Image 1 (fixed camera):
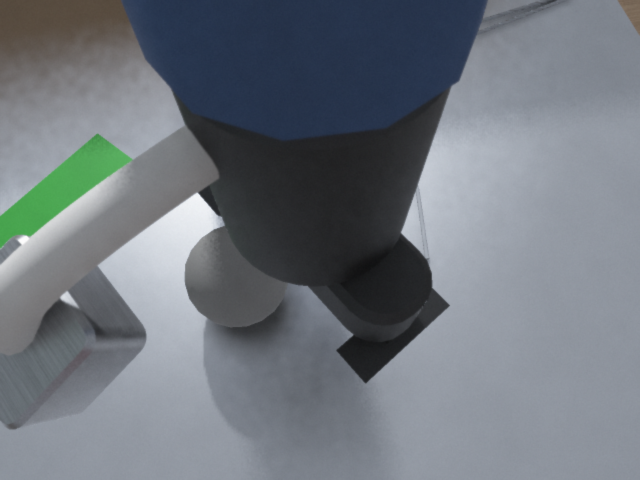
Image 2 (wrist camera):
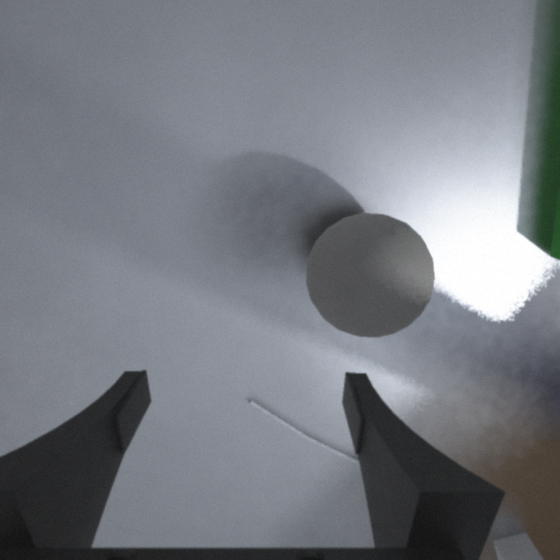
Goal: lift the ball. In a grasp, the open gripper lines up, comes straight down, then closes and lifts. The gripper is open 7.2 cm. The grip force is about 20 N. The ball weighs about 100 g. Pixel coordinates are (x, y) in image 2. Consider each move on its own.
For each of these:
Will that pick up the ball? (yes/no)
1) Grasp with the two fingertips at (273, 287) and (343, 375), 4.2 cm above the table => no
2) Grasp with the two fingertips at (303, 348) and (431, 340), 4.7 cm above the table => no
